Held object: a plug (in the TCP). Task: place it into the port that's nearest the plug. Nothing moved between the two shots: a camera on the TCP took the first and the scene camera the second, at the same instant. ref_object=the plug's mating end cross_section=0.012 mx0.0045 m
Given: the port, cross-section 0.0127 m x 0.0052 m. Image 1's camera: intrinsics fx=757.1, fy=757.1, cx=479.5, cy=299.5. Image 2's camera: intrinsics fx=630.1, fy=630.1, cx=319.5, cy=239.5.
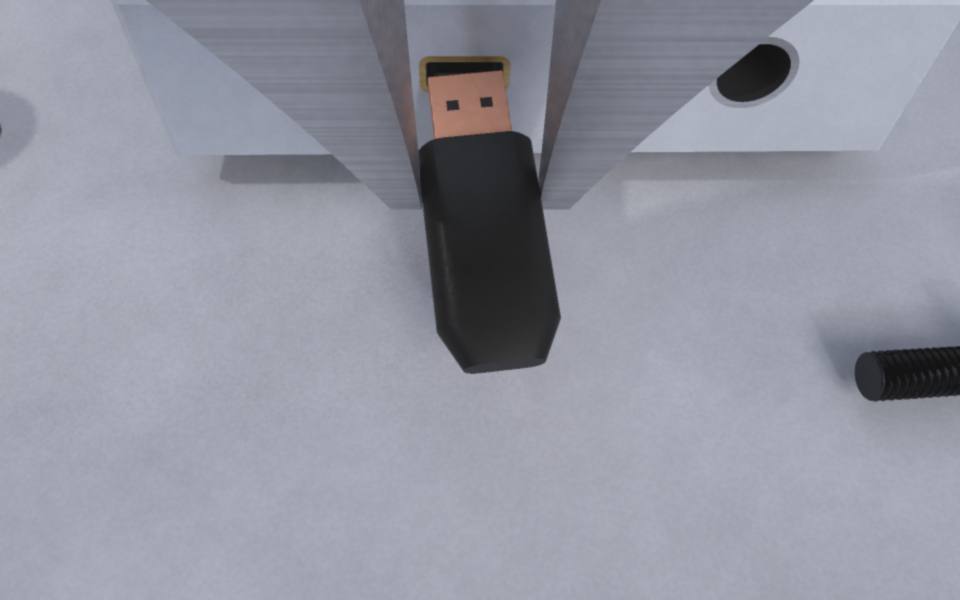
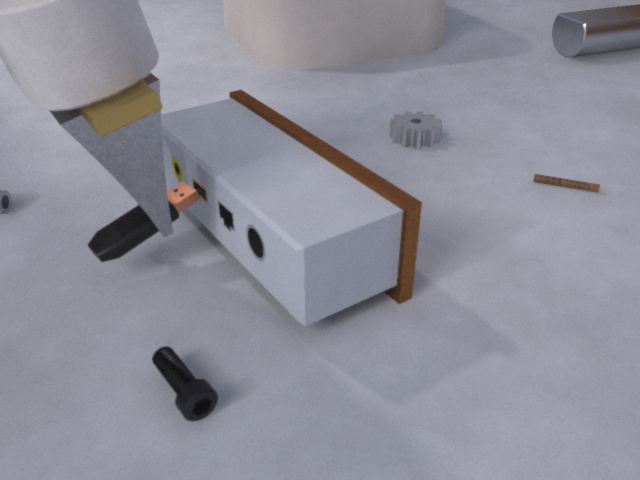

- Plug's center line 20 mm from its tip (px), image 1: (480, 192)
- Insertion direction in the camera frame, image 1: [-0.03, -0.82, 0.57]
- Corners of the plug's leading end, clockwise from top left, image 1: (427, 76), (502, 69), (501, 86), (428, 93)
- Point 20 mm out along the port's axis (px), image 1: (467, 162)
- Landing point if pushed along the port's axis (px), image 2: (199, 187)

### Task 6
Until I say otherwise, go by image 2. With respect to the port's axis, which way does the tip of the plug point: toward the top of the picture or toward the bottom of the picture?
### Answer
Up

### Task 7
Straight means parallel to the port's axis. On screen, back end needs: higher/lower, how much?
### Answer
Higher, 16°

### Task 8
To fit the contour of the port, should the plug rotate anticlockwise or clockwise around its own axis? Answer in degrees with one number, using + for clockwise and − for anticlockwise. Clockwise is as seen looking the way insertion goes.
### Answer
1

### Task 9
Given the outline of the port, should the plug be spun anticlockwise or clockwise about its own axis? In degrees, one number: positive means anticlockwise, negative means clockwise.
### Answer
-1
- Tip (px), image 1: (465, 81)
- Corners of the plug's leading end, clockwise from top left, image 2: (183, 180), (197, 190), (201, 198), (186, 188)

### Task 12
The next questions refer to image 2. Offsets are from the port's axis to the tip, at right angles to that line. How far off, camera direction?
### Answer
1 mm too close to the camera.

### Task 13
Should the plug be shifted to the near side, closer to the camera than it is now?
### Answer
No

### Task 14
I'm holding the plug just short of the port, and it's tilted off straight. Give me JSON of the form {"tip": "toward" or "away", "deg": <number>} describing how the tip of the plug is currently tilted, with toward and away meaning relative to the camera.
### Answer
{"tip": "toward", "deg": 3}

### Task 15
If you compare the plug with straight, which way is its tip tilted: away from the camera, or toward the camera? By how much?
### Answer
Toward the camera, 3 degrees
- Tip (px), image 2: (191, 189)
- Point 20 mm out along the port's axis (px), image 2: (155, 203)
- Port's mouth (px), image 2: (200, 190)
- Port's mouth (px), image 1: (464, 74)
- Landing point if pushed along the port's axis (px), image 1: (464, 66)
